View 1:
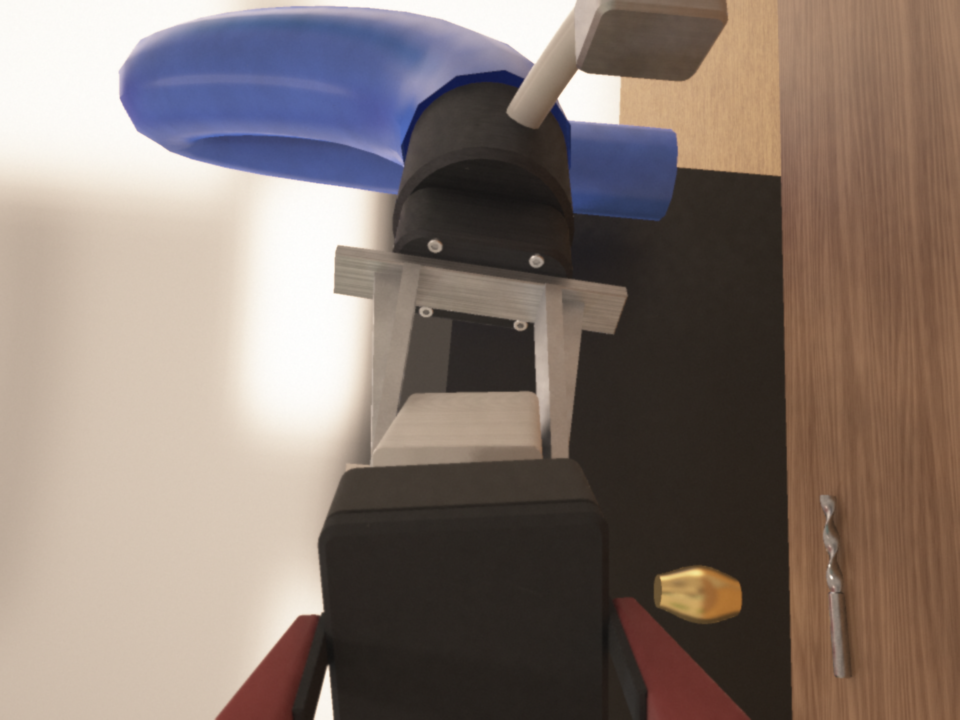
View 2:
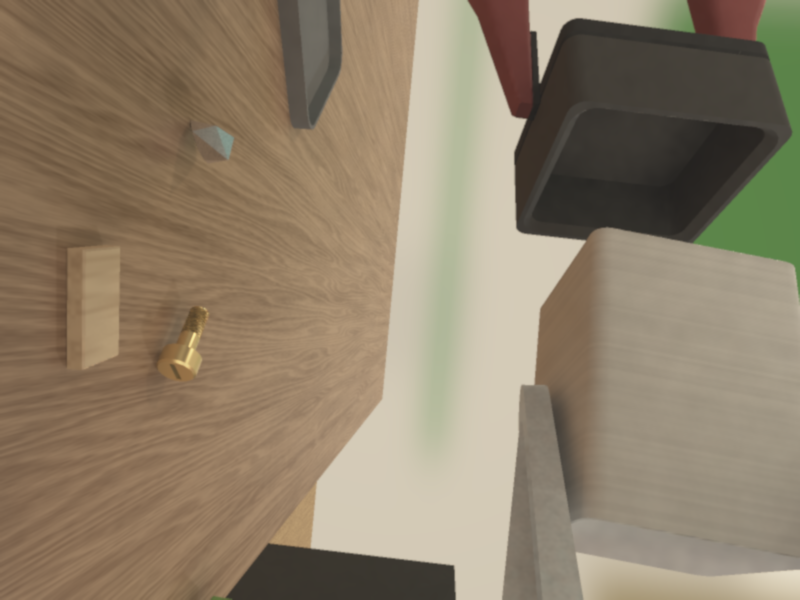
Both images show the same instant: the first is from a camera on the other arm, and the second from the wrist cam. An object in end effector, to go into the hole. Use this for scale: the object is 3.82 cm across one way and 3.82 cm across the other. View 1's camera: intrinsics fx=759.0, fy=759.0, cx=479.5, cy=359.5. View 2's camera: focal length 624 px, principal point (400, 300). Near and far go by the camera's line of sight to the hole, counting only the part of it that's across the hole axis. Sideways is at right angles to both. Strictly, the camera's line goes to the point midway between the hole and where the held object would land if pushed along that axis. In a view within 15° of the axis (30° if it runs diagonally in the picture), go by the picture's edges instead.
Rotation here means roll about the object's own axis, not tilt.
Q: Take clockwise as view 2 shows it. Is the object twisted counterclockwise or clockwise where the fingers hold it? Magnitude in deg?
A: Clockwise, 10 degrees
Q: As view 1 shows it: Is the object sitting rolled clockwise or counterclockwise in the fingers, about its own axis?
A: Counterclockwise
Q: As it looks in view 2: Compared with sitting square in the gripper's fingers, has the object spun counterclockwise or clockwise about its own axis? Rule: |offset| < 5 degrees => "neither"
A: Clockwise
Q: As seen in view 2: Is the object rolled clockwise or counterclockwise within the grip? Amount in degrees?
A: Clockwise, 10 degrees
